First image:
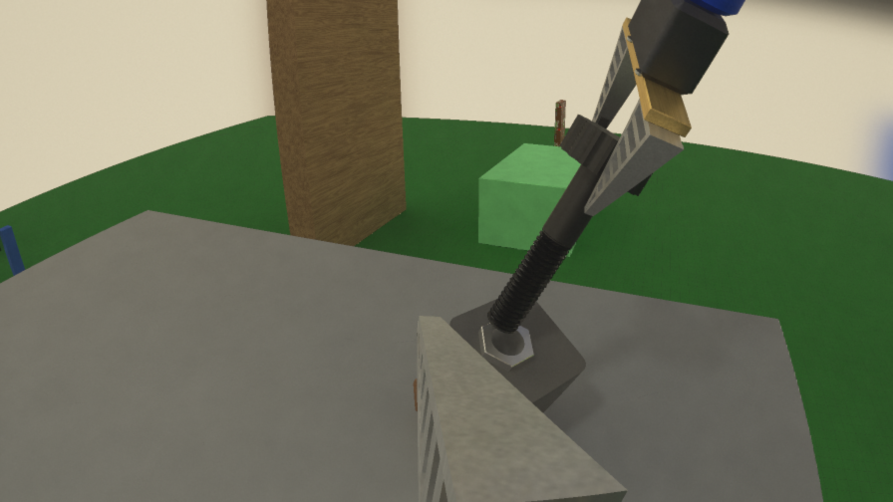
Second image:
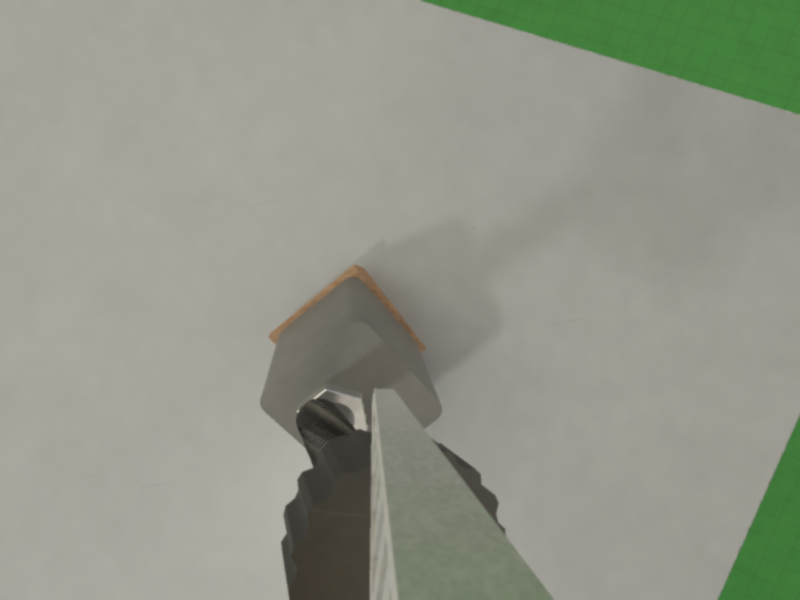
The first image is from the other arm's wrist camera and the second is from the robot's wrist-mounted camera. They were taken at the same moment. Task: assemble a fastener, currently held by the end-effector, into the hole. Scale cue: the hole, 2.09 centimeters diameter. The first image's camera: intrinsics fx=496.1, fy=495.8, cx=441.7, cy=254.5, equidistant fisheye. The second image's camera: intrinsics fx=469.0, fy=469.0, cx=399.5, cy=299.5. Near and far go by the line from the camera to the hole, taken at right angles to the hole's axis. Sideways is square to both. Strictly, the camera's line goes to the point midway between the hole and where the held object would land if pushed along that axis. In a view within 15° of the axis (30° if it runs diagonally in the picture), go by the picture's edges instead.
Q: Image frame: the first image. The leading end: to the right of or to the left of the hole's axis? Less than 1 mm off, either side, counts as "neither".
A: left

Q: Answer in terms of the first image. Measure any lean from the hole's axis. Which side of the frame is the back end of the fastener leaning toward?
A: Right

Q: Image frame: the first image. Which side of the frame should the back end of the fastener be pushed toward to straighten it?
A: Left

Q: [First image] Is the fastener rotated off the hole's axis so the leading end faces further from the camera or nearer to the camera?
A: nearer

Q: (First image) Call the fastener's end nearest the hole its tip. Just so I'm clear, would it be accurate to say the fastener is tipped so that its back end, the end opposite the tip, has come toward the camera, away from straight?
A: No

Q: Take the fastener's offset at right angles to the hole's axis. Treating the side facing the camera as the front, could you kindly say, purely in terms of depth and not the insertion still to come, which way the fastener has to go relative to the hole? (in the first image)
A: Toward the front

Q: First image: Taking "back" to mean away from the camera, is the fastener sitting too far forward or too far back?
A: too far back
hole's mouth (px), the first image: (508, 340)
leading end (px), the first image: (501, 323)
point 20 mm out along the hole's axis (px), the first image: (520, 321)
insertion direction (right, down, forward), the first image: [-0.24, 0.67, 0.70]
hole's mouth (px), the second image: (333, 421)
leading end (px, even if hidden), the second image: (317, 418)
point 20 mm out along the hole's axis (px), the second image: (332, 447)
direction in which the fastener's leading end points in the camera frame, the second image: [-0.32, 0.00, 0.95]
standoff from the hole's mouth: 6.8 mm
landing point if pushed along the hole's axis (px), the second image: (318, 410)
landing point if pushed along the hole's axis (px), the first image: (497, 329)
